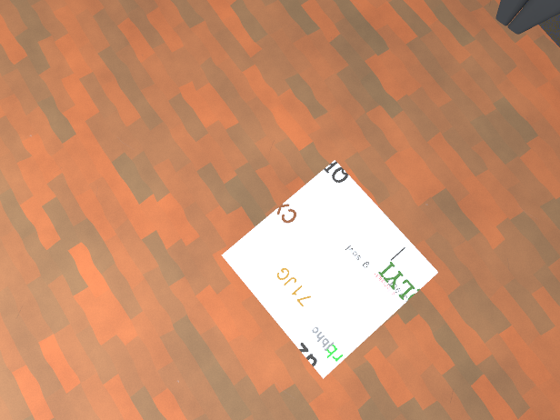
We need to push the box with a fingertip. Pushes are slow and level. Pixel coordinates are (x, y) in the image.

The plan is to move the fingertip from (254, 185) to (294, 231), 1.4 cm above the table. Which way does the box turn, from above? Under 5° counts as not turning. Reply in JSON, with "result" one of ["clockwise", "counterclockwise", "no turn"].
{"result": "no turn"}
